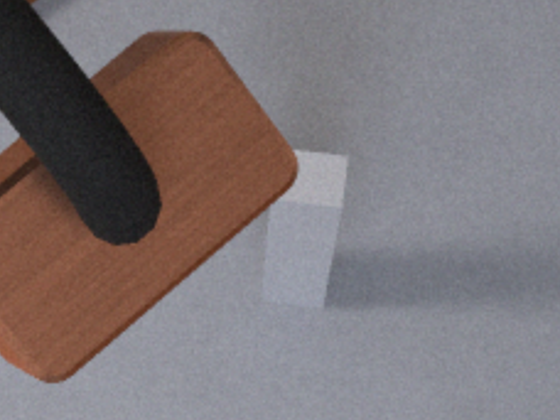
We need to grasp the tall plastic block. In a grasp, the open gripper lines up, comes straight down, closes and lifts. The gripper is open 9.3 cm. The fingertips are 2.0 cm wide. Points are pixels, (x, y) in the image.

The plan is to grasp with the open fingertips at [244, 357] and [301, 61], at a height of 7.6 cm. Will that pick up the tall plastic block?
Yes.
